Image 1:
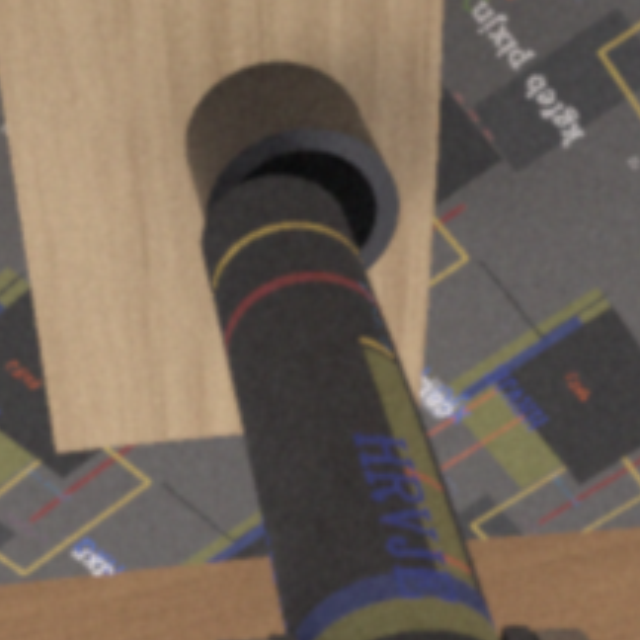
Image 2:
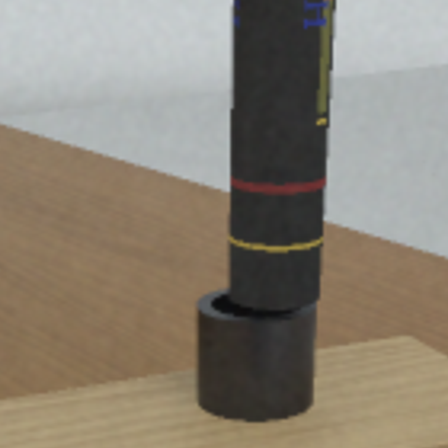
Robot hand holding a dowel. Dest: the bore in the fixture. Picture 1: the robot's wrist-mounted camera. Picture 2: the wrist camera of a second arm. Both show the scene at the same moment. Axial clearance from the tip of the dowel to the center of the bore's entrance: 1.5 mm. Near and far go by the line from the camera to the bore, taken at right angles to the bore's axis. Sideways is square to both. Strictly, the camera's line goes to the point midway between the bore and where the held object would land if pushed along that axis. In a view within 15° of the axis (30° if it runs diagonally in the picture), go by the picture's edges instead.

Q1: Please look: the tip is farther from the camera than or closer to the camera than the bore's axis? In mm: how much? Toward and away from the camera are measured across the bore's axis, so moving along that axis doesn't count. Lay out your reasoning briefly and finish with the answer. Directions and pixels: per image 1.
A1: Image 1: tip at [274, 239], bore at [303, 215]
Image 2: tip at [273, 296], bore at [256, 303]
Let g be the gap along the axis, d the offset away from image 1's camera, and s the offset to the right in image 1
s ≈ -2.8 mm
In image 1 it looks 1.1 mm out along the axis: 0.52 g + 0.85 d + 0.02 s = 1.1
In image 2 it looks 0.9 mm out along the axis: 0.96 g + 0.19 d + 0.22 s = 0.9
Solving: g = 1.5 mm, d = 0.4 mm
Final answer: Farther, 0.4 mm
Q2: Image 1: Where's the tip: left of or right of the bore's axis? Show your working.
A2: Tip at [274, 239], bore at [303, 215]
Gap along the axis ≈ 1.5 mm
Pushed straight in, it lands at [271, 230]
Its miss has a component of 35.4 px left
Scale that way ≈ 12.62 px/mm
Offset = 35.4 / 12.62 = 2.8 mm
Final answer: Left
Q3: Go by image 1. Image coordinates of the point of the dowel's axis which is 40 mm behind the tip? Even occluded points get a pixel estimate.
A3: [382, 608]
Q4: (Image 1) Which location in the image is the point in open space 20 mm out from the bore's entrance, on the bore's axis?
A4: [356, 360]
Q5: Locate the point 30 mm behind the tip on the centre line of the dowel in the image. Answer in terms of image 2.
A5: [282, 37]
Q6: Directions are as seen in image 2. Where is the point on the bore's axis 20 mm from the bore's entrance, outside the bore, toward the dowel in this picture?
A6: [259, 140]
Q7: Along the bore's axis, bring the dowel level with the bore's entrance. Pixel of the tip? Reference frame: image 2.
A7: [273, 307]
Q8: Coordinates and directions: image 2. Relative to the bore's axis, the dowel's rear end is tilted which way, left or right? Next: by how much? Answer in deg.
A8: Right, 1°
